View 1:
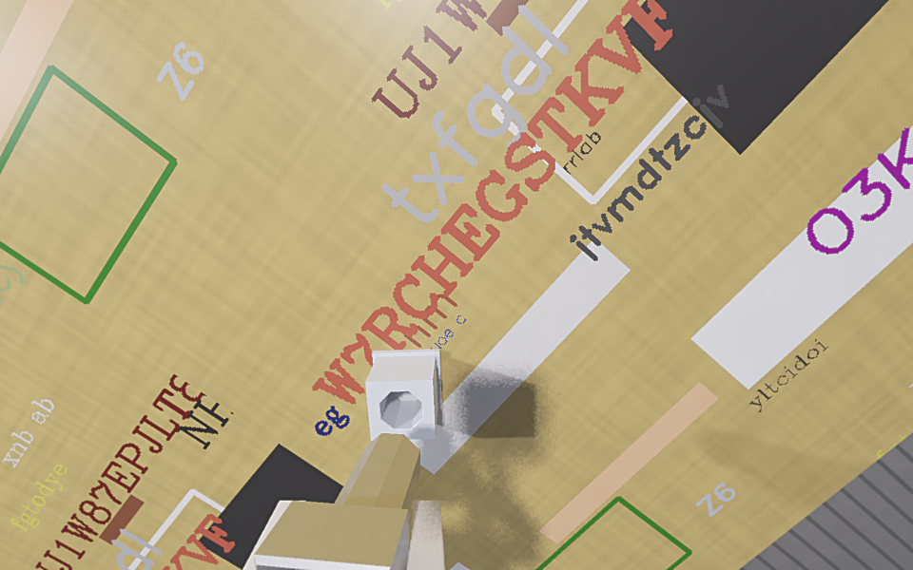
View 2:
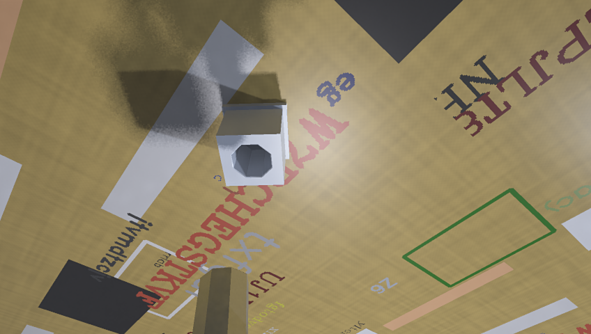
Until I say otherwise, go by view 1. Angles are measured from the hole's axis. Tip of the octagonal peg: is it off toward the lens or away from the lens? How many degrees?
Away from the lens, 2°
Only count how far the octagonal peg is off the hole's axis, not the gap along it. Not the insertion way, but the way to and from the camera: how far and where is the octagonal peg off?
17.1 mm too close to the camera
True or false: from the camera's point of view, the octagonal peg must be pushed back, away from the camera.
True
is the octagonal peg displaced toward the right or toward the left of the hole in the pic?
toward the right
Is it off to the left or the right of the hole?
right
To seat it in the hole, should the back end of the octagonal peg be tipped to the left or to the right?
right
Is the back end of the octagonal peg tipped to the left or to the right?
left
